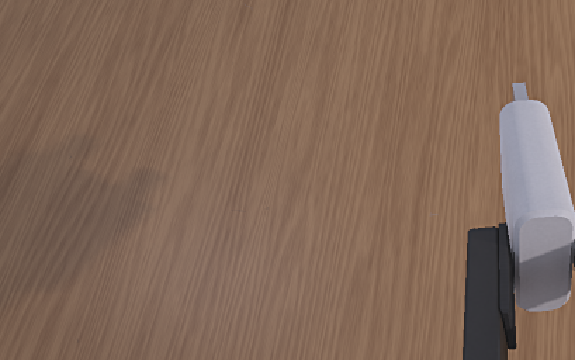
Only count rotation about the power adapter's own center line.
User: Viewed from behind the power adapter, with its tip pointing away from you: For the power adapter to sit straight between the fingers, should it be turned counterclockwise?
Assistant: Yes
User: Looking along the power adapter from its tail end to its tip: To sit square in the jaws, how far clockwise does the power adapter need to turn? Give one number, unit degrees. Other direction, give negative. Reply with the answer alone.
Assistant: -4.9
